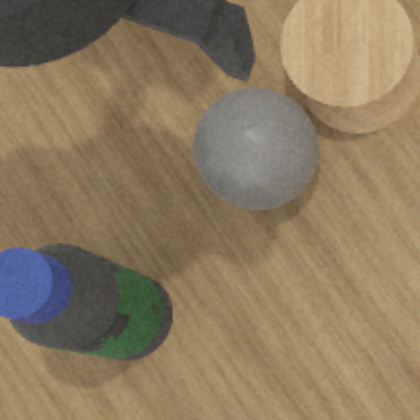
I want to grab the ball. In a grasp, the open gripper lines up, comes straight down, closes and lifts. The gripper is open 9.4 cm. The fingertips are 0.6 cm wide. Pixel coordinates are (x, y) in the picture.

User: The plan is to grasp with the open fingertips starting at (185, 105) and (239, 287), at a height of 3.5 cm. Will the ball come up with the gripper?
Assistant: No
